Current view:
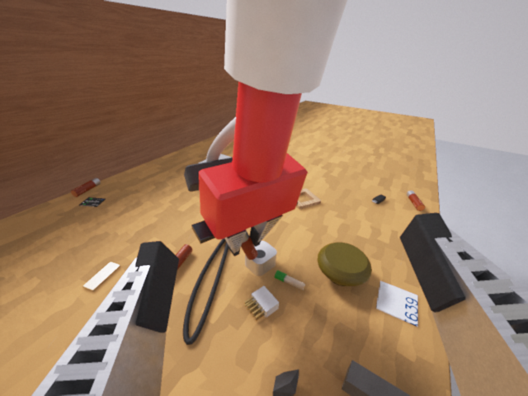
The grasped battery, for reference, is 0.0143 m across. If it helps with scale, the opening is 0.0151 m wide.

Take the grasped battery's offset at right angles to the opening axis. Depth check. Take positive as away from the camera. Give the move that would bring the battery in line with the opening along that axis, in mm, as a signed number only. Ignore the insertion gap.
+5.8
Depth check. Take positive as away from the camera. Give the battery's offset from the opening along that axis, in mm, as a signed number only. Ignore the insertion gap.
-5.8
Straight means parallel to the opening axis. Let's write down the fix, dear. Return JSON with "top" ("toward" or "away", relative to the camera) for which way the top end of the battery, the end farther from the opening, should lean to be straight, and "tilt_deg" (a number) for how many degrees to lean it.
{"top": "away", "tilt_deg": 13}
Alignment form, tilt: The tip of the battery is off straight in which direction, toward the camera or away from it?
The tip is off straight by 13° away from the camera.
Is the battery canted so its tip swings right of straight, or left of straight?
Right
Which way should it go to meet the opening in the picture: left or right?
Right
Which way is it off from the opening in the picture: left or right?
Left
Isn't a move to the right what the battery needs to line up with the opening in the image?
Yes
